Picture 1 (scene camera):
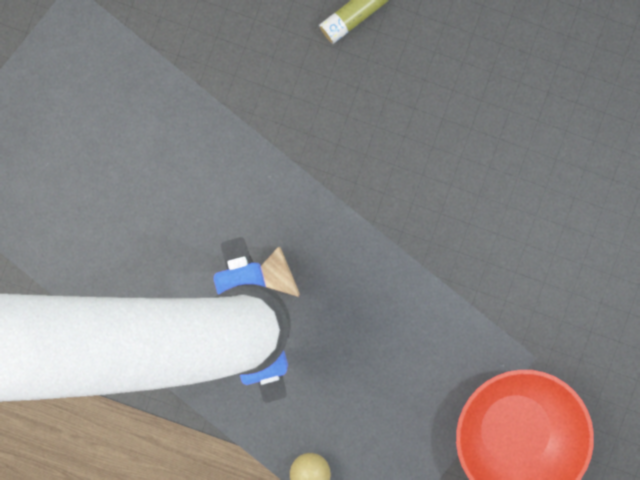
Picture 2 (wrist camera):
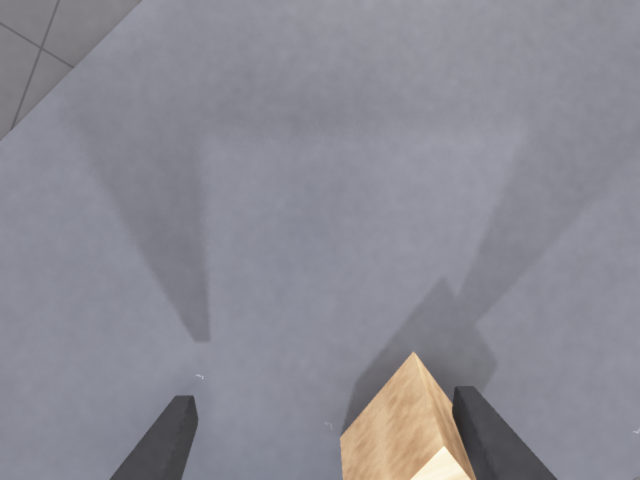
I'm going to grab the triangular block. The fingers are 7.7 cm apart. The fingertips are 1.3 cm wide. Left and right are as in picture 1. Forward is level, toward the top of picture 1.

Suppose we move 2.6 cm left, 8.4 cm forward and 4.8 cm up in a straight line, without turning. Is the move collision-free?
Yes.
